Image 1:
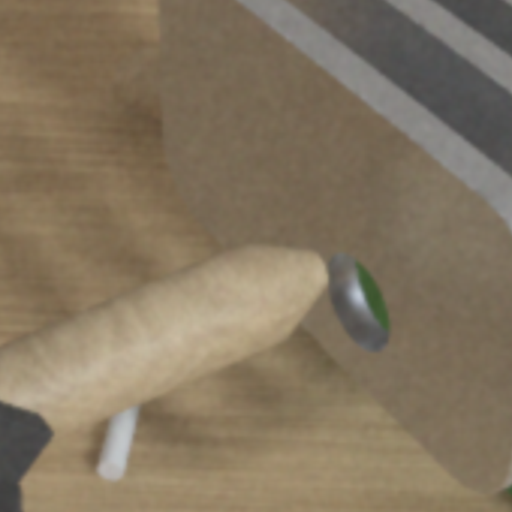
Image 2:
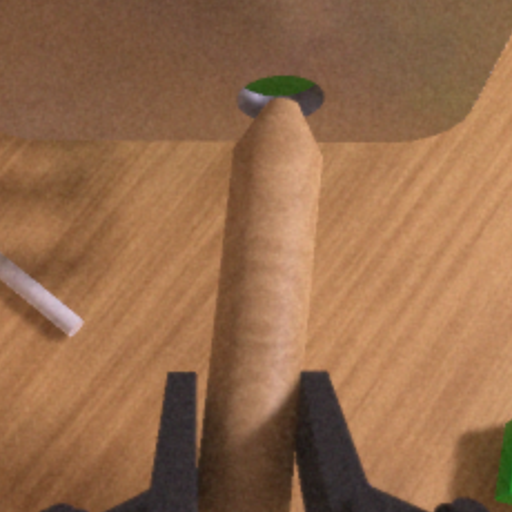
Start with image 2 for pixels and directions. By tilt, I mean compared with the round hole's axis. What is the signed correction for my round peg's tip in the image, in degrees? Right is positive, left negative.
-8°

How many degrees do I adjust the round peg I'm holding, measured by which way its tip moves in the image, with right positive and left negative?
-8°

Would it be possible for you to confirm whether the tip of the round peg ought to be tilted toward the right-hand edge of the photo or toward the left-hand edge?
It ought to be tilted toward the left-hand edge.

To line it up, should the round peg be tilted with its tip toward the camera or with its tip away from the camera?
Tilt it 6° with its tip away from the camera.

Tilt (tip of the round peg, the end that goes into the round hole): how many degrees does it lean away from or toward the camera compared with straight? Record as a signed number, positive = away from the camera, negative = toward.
-6°

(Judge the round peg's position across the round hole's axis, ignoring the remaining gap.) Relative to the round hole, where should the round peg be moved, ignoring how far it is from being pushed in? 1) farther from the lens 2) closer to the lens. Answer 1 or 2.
1

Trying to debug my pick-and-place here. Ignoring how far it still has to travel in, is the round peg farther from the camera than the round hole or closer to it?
Closer

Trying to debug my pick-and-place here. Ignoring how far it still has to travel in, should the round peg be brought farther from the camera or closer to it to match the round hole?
Farther
